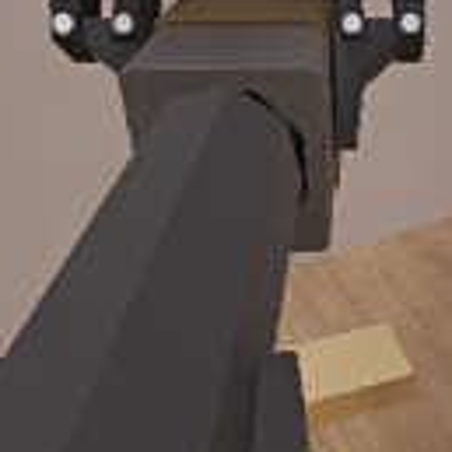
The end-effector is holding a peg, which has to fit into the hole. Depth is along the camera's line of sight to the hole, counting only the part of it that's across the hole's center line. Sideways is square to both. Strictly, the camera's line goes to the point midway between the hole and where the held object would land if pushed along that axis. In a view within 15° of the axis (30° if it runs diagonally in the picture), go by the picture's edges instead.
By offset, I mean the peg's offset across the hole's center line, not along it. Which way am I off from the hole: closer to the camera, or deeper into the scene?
Closer to the camera.

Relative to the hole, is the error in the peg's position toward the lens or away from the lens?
Toward the lens

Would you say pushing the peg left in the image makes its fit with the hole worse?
Yes

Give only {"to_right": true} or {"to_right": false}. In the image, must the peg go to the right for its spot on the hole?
{"to_right": true}

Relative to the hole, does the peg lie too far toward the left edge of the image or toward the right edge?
It lies too far toward the left edge.
